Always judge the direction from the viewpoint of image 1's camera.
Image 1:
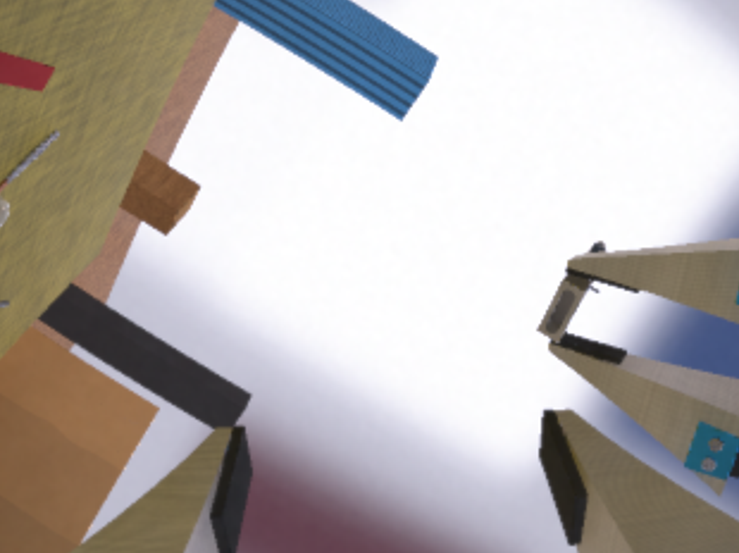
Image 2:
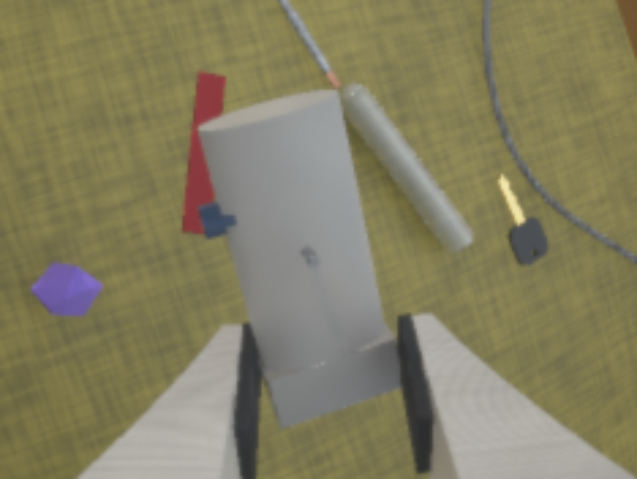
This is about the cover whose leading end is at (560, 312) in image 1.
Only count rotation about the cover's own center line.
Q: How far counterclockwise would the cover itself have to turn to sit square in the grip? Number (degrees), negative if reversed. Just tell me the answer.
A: +15.0

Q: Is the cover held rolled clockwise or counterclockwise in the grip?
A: clockwise
